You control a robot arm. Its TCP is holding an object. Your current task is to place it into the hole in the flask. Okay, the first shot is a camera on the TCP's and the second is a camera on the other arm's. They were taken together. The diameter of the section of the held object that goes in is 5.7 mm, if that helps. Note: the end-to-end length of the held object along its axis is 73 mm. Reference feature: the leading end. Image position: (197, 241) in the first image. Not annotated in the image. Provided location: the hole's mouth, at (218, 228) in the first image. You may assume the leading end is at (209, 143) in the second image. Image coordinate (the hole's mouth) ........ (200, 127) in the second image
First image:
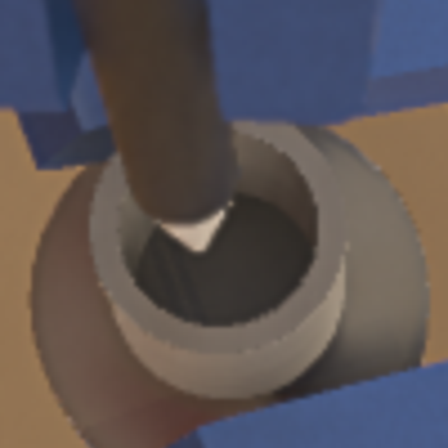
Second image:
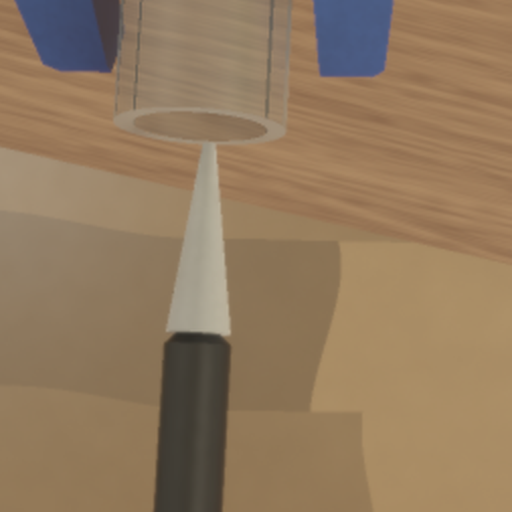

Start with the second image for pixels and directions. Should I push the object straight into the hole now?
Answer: Yes. It's lined up and straight, so guide it straight in.
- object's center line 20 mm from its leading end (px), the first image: (181, 164)
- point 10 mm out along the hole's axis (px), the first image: (212, 191)
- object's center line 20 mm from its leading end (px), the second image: (196, 363)
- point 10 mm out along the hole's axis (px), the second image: (194, 236)
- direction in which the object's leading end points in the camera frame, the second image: [0.04, -0.99, 0.15]
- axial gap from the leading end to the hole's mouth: 1 mm
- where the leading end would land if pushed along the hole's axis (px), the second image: (209, 130)
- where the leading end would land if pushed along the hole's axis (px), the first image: (198, 245)
